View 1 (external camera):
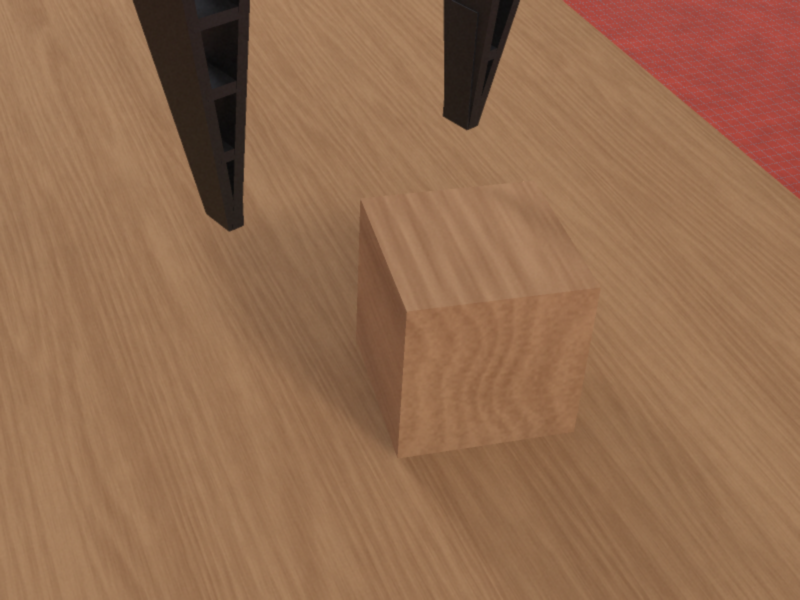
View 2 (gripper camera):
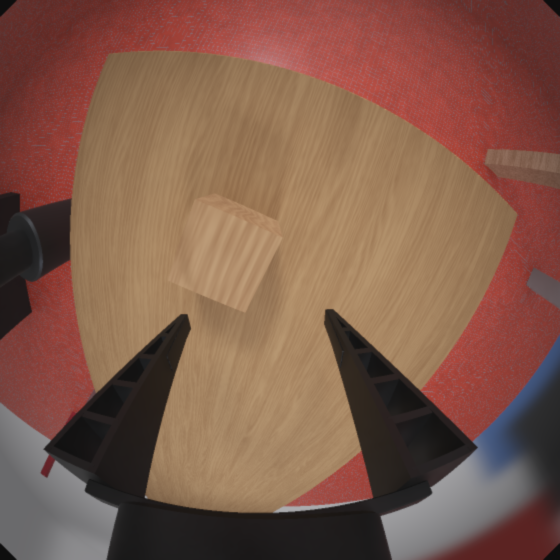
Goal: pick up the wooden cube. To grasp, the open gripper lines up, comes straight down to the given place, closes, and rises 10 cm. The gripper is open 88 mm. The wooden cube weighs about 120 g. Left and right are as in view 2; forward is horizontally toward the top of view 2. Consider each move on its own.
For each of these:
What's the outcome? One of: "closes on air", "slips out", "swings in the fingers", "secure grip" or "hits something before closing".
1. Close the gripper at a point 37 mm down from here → slips out
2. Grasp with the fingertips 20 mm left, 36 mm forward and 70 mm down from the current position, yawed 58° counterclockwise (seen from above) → secure grip
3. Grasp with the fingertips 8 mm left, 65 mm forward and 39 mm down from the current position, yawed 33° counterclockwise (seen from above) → hits something before closing
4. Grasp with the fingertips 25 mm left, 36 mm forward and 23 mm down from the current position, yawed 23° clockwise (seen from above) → secure grip
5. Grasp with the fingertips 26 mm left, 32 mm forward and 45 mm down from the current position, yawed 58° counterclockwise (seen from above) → secure grip
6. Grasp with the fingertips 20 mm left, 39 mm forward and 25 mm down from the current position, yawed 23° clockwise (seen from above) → secure grip
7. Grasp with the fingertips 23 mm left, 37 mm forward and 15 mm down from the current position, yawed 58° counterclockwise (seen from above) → closes on air
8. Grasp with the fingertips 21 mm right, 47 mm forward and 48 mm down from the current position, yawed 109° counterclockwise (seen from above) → slips out
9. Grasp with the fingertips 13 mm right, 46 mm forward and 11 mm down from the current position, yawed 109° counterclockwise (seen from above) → closes on air
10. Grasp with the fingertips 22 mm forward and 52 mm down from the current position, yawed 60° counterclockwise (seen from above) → secure grip
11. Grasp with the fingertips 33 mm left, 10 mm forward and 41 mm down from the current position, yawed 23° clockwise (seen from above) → secure grip
